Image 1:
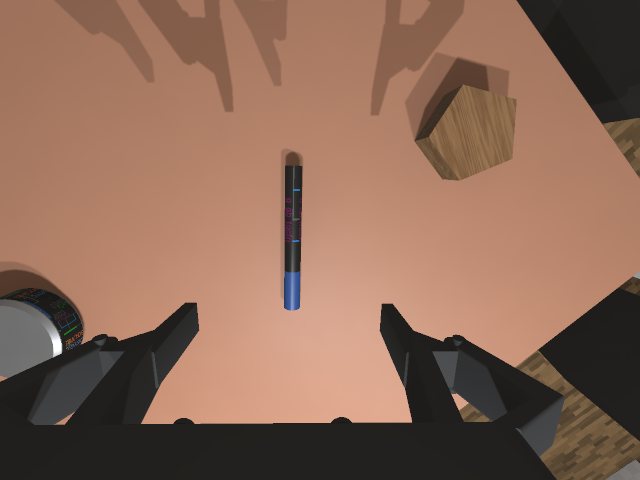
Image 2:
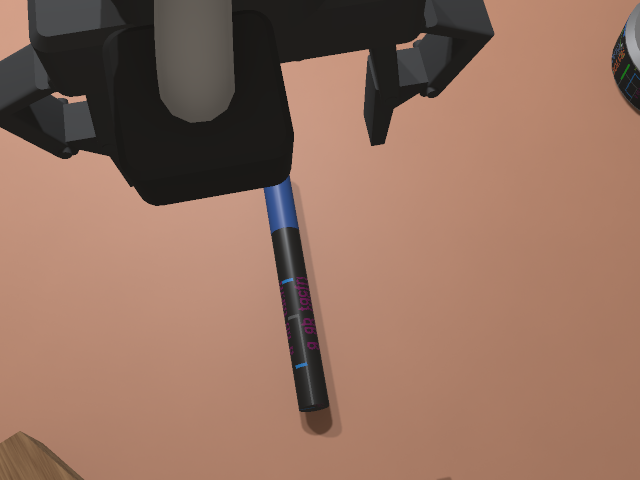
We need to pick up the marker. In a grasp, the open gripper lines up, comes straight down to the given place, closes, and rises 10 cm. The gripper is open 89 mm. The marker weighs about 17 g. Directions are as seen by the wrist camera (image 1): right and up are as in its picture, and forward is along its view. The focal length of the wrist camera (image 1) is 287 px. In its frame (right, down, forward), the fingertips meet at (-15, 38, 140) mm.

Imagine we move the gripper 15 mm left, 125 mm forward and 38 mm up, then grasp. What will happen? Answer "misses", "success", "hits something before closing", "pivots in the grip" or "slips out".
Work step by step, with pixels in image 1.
Open fingertips: (239, 238) and (336, 240)
Their height above the table: 19 mm
Way in: clear.
Between the pads: nothing. They close 3 mm short of it.
Answer: misses

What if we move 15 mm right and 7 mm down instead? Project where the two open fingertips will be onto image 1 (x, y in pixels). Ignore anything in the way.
(228, 330) and (410, 330)

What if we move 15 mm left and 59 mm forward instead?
(212, 293) and (341, 294)

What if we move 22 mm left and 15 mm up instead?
(152, 285) and (336, 287)

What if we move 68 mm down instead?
(198, 456) and (380, 454)

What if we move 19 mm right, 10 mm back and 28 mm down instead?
(230, 386) and (426, 385)

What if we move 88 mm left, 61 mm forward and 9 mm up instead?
(108, 281) and (237, 282)

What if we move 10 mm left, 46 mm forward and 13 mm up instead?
(213, 277) and (351, 278)

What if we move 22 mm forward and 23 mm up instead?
(214, 265) and (372, 266)
